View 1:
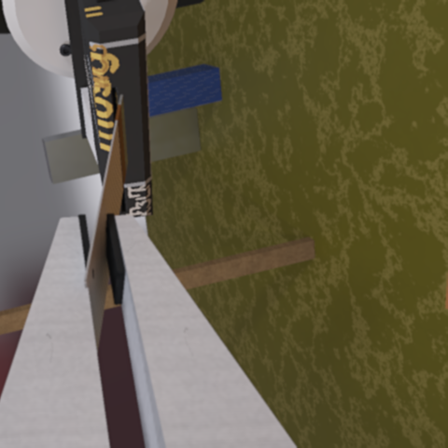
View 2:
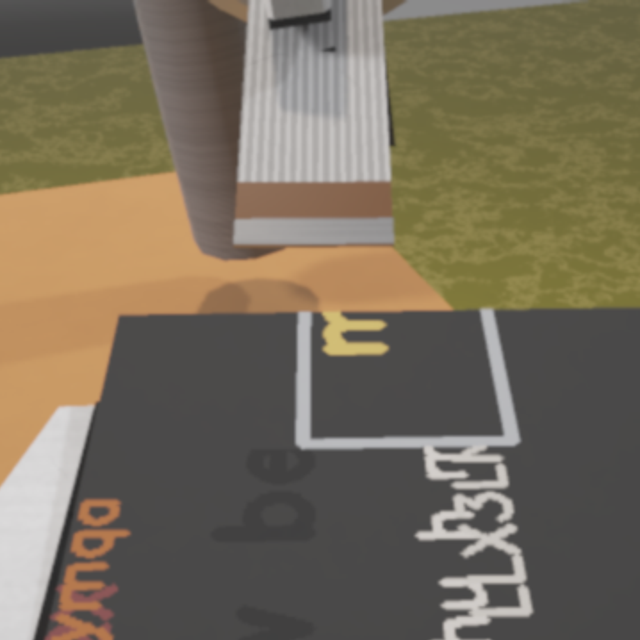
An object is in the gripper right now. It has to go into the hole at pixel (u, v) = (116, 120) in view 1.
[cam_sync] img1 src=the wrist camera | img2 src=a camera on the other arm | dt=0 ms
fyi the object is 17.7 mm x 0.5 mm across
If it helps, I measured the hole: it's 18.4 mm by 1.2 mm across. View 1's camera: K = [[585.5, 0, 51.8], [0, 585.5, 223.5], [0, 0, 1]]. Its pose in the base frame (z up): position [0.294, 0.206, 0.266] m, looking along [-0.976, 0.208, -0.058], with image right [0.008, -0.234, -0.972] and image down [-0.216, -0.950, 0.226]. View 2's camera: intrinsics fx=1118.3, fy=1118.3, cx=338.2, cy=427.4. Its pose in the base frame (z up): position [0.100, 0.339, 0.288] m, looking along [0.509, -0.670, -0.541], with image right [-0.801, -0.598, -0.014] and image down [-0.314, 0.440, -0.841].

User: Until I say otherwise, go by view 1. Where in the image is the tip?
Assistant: (124, 130)
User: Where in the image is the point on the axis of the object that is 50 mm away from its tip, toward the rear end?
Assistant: (93, 302)
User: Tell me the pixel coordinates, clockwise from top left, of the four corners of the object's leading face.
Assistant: (120, 95), (122, 95), (127, 161), (125, 161)
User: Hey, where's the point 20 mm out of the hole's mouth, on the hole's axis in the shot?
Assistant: (128, 166)
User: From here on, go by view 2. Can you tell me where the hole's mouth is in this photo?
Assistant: (390, 336)
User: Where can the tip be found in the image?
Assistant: (313, 245)
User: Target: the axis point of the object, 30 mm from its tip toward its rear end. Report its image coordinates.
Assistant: (314, 74)
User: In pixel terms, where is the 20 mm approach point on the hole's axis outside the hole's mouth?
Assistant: (381, 230)
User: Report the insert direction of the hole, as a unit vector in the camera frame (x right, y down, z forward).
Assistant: [0.02, 0.66, -0.75]
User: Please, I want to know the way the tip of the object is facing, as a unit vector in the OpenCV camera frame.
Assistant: [0.01, 0.82, -0.58]
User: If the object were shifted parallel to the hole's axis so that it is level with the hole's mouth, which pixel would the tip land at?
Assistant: (313, 337)
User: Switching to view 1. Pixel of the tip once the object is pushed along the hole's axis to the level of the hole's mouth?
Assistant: (114, 93)
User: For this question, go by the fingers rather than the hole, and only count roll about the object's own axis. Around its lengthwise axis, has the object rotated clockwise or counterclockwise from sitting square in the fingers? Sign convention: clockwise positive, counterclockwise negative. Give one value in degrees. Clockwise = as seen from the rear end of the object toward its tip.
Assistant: -8
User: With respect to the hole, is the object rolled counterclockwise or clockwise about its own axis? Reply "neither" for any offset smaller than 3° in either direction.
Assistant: neither
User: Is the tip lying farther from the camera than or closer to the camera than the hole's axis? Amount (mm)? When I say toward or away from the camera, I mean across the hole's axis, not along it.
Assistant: closer, 8 mm
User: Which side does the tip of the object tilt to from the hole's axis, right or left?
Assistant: right
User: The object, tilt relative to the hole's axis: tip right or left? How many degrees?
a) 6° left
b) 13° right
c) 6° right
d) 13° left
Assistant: b
